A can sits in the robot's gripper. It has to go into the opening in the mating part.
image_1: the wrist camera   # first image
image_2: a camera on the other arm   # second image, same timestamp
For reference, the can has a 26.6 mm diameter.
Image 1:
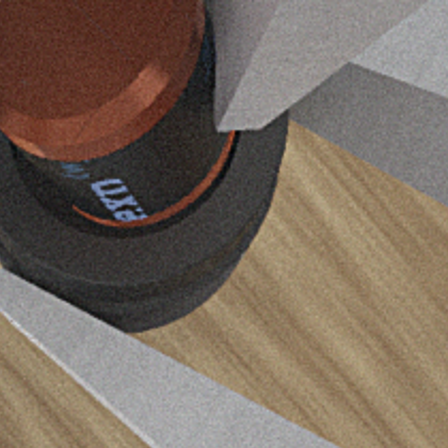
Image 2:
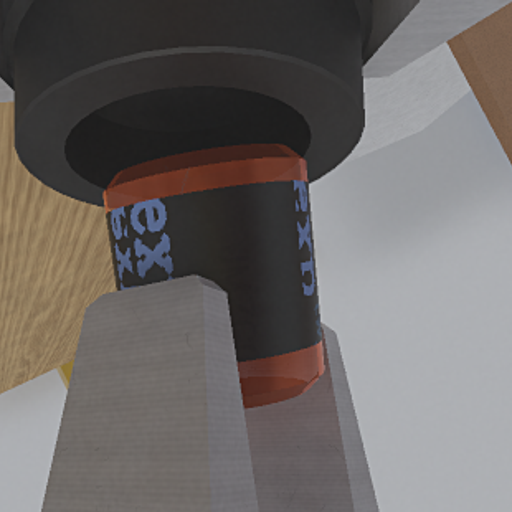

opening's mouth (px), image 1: (123, 121)
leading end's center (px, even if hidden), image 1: (141, 137)
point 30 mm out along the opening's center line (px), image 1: (129, 8)
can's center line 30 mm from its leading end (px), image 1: (72, 18)
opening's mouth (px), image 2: (185, 153)
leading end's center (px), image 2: (200, 164)
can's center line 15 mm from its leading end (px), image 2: (213, 278)
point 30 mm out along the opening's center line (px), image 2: (191, 368)
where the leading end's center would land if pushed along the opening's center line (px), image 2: (199, 138)
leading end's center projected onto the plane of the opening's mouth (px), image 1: (140, 146)
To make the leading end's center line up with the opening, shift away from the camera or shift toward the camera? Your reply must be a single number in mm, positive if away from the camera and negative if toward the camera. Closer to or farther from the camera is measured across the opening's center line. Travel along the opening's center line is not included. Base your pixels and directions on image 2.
4.0
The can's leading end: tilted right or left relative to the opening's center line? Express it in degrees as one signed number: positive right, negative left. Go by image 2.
-6
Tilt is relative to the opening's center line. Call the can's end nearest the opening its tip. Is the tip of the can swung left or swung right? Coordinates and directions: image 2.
It's swung left.
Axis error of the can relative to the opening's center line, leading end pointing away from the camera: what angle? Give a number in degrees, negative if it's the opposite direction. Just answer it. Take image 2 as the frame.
-16
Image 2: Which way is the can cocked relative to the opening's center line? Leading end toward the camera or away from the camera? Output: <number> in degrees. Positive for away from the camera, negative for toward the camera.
-16
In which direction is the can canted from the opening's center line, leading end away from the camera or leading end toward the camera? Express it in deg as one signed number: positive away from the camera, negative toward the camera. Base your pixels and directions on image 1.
-2
